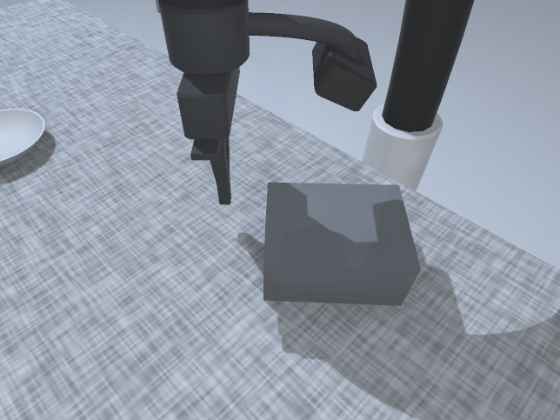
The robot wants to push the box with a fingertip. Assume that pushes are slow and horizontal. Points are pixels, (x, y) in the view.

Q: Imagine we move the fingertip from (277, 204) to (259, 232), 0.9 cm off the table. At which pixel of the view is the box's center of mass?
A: (332, 241)

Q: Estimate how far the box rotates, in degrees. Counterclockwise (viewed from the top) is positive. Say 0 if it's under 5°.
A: 22
